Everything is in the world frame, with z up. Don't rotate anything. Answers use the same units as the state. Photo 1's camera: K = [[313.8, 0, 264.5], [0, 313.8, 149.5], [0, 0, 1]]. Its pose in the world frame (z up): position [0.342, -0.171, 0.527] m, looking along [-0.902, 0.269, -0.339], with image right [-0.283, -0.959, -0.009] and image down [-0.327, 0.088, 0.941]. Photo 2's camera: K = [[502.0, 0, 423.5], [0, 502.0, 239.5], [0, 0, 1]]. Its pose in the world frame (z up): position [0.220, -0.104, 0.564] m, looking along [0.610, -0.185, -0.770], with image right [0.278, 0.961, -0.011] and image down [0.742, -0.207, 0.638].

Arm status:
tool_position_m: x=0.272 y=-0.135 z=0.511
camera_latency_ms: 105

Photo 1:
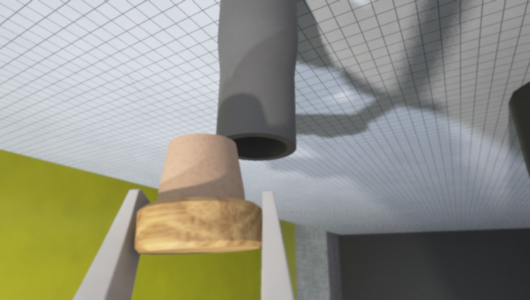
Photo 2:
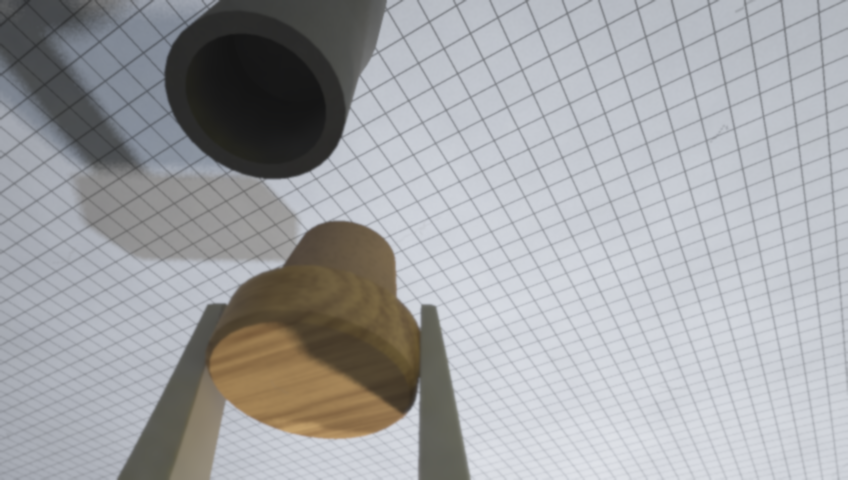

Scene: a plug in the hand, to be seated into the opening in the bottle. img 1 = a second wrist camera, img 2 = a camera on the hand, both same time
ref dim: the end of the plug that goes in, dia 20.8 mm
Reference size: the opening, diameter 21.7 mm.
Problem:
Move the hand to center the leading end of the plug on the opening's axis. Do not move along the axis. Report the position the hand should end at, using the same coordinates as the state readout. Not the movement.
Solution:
x=0.245 y=-0.140 z=0.511
